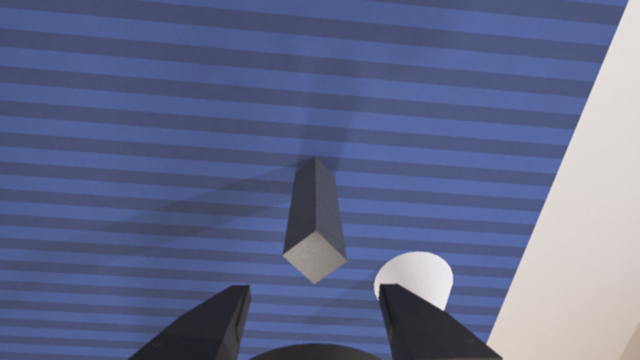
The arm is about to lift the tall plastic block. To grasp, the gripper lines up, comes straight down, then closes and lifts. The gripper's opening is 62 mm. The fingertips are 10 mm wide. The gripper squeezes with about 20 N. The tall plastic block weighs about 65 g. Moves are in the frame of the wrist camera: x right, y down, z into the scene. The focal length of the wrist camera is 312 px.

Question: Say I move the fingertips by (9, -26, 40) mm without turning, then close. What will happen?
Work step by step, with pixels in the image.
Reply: Open fingertips: (280, 226) and (381, 225)
Their height above the table: 90 mm
Way in: clear.
The fingers overlap it by 27 mm from their tips.
Width at the pads: 36 mm
Once gripped, the pads press on it about 5° from head-on.
Weight: about 65 g
Center of mass: (315, 206), 4 mm horizontally from the middle of where it's gripped
The pads can hold that.
Answer: It's held firmly, and lifts cleanly.

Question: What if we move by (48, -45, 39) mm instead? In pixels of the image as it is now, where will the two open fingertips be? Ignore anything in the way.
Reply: (343, 195) and (444, 194)

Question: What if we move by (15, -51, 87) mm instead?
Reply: (296, 183) and (377, 183)
